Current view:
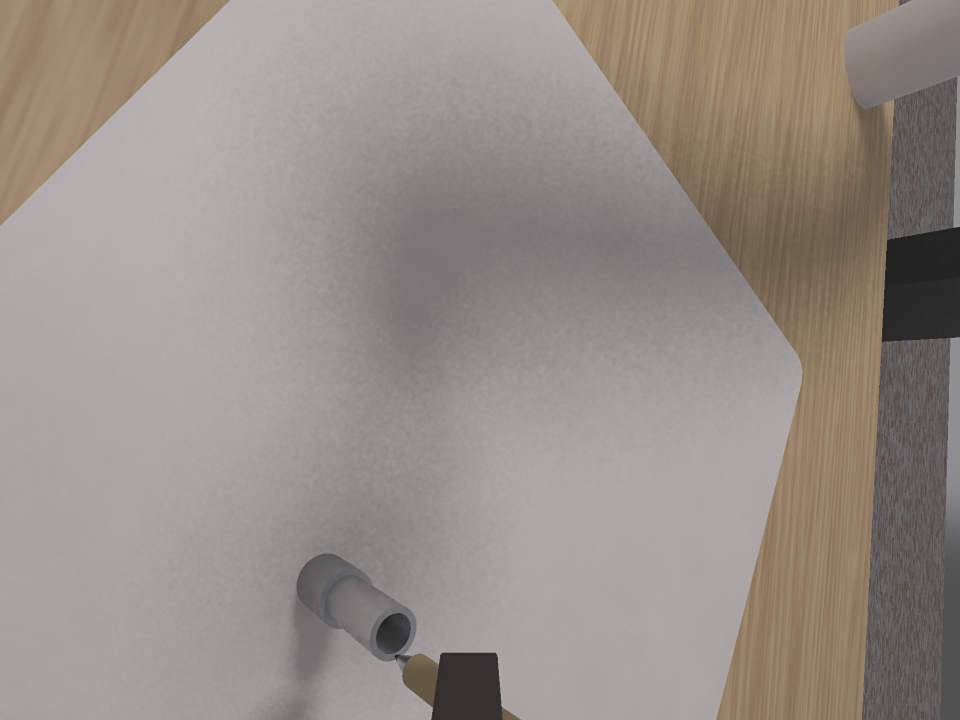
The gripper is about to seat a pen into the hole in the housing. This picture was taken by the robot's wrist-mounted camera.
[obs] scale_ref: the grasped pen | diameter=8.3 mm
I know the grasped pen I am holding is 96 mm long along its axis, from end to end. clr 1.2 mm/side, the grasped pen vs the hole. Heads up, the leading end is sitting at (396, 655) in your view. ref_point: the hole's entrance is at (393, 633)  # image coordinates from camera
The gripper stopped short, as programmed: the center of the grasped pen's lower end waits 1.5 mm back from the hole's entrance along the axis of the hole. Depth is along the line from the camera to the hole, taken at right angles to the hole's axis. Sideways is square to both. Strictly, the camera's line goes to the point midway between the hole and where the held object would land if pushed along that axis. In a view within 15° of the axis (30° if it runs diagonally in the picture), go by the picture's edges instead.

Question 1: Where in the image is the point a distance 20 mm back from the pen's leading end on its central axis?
(435, 685)
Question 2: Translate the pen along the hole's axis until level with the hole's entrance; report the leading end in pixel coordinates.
(393, 653)
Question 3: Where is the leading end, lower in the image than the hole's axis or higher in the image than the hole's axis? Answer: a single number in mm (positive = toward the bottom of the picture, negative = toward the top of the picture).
4.0
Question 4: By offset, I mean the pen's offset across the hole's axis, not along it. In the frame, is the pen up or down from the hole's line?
It's down from the line in the frame.
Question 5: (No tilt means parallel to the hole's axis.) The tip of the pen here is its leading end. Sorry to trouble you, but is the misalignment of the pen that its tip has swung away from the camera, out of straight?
Yes
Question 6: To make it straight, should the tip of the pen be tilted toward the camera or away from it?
The tip should be tilted 1.6° toward the camera.
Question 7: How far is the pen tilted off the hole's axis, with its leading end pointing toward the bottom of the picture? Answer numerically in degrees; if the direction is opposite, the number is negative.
1.3
